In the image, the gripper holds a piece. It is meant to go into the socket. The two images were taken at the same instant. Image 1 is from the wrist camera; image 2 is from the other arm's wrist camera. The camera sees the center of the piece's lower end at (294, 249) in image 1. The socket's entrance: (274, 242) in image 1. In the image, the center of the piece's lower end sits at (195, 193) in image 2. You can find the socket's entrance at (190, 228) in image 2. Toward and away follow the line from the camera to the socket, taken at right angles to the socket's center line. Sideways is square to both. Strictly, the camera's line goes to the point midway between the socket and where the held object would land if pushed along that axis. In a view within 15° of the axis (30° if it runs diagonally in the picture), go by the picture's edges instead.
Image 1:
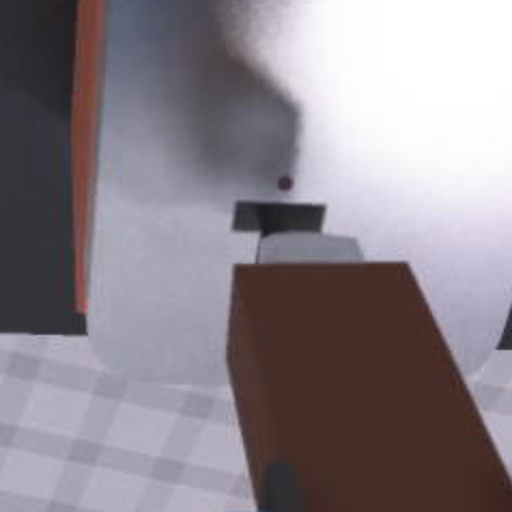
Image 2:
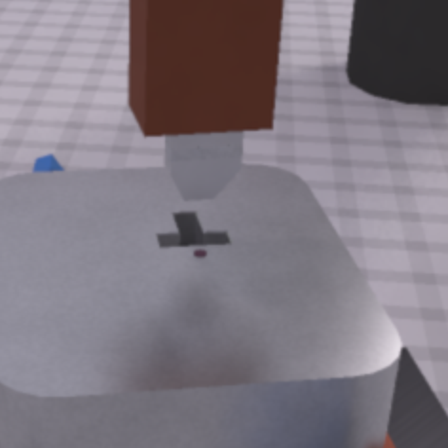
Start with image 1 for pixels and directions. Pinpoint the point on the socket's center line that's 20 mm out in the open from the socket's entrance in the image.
(303, 335)

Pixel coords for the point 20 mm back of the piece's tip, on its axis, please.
(327, 350)

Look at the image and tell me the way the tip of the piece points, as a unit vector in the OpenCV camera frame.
[-0.02, -0.54, 0.84]

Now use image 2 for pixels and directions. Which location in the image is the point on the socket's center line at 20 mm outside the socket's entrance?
(195, 112)

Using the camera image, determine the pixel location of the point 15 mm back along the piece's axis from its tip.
(199, 101)

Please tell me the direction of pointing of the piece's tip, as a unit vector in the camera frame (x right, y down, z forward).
[-0.03, 0.85, 0.53]

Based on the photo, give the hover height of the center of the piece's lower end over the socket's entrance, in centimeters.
0.84 cm

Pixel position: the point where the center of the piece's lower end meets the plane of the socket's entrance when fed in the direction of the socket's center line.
(193, 241)

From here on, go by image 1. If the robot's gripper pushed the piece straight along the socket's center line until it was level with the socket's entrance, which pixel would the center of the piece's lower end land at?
(282, 213)

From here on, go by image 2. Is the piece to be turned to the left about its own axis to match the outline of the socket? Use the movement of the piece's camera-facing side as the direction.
Yes

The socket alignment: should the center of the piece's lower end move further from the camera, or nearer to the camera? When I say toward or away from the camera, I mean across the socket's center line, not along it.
Further
